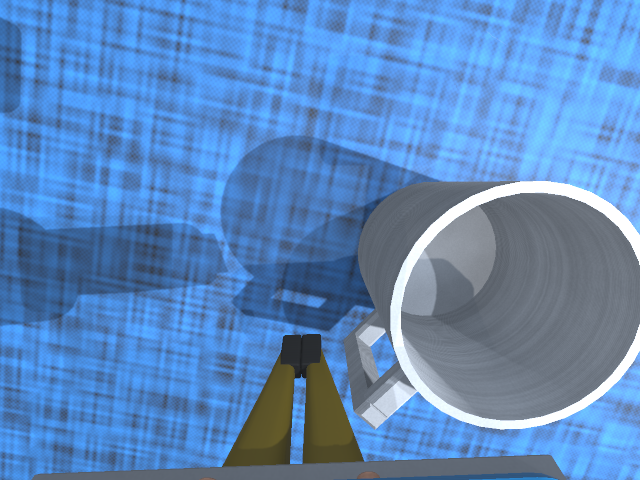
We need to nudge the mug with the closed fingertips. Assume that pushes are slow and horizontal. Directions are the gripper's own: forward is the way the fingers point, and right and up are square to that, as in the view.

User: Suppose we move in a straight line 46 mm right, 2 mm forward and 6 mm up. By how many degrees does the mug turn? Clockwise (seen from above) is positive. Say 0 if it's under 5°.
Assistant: 0
